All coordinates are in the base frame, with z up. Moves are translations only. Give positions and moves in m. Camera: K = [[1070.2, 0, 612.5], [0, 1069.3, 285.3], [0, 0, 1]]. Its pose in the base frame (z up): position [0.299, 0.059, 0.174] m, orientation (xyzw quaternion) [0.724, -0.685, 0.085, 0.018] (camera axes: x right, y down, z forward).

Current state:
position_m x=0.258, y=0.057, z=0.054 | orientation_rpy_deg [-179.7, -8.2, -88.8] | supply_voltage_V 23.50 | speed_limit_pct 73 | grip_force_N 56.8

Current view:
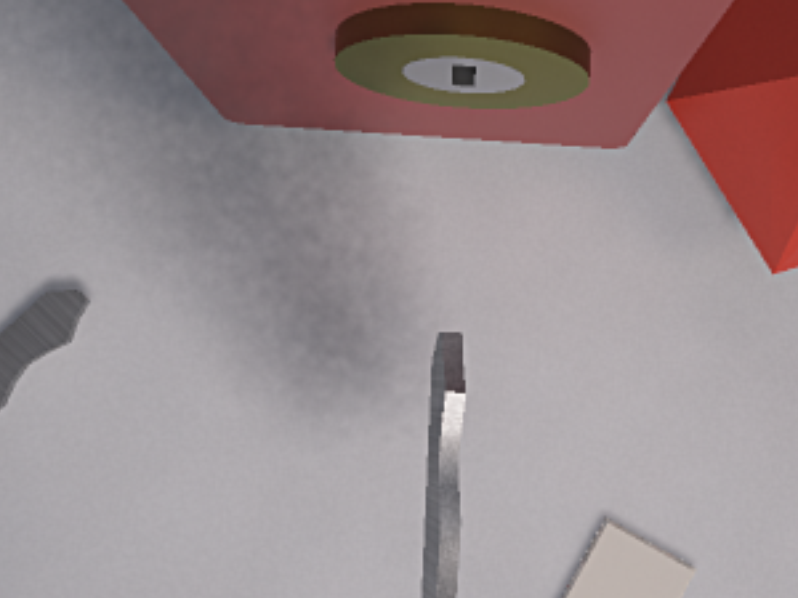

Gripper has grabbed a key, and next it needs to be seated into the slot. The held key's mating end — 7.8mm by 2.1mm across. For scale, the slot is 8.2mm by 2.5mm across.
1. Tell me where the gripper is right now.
x=0.258, y=0.057, z=0.054
